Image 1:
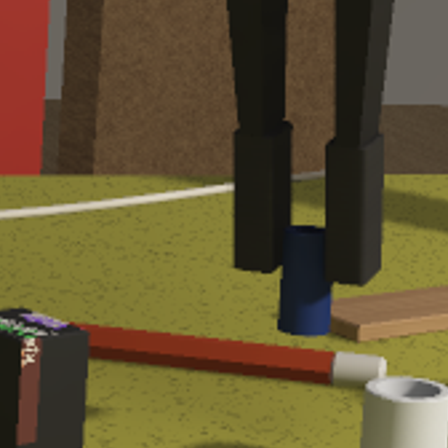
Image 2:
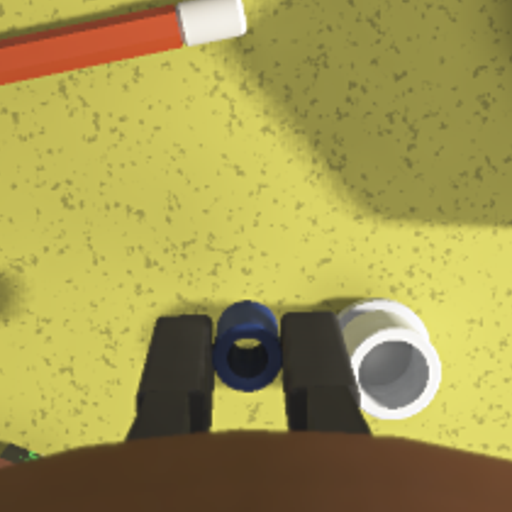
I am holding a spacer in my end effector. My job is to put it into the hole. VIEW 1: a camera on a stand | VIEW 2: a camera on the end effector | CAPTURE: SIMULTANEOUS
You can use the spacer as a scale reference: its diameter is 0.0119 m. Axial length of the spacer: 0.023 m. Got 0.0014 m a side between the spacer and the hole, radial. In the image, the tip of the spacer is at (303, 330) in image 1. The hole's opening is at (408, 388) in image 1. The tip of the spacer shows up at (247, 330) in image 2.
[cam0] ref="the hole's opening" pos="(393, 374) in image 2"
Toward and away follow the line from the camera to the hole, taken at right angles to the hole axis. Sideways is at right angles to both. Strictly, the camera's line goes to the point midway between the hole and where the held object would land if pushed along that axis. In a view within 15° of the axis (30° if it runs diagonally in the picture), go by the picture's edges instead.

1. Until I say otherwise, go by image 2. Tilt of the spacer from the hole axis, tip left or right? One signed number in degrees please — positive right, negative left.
1
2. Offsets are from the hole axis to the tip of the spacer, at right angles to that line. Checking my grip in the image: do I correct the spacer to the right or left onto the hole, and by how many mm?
Right, 23 mm
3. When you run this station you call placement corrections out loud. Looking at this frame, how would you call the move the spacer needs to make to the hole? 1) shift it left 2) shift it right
2
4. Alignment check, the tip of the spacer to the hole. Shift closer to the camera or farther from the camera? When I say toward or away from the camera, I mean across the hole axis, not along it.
farther
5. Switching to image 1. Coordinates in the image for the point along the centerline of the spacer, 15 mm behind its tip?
(307, 265)
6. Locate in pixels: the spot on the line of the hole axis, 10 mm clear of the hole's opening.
(412, 344)
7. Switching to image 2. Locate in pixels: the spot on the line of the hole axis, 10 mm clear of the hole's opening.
(403, 388)
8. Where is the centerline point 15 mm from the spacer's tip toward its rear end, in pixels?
(247, 347)
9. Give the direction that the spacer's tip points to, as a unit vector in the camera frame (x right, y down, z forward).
[-0.03, -0.18, 0.98]
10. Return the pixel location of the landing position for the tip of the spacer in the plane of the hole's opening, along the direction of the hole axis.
(246, 323)
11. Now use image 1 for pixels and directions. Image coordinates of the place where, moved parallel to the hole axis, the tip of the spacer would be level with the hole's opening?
(301, 356)
